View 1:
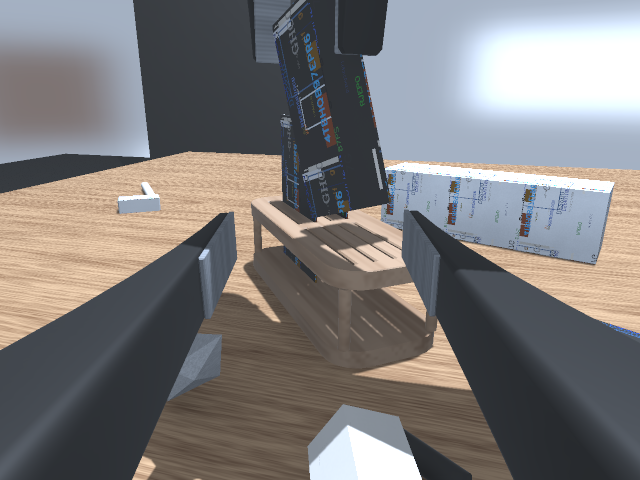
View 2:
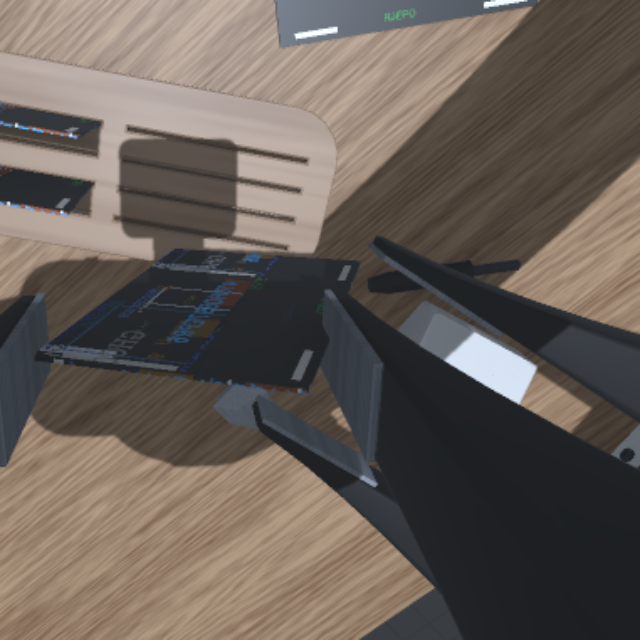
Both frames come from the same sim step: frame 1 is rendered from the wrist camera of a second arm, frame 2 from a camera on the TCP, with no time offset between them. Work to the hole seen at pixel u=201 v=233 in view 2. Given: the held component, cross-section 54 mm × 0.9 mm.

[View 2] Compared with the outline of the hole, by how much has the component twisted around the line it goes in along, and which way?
Anticlockwise, 11°.

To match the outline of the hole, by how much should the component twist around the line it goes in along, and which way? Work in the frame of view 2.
Clockwise, 11°.

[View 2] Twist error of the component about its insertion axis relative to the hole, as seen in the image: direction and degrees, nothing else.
counterclockwise 11°

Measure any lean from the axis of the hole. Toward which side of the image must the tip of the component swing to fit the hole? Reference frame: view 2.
Left

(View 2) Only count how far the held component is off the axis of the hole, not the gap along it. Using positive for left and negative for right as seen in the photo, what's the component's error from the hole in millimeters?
-18 mm

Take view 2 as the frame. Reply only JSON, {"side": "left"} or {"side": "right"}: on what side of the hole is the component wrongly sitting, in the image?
{"side": "right"}

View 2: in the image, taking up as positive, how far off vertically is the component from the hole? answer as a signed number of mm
-3 mm

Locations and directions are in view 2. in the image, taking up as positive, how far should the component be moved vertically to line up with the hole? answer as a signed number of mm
+3 mm

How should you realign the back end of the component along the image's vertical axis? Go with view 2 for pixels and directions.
Tilt it up
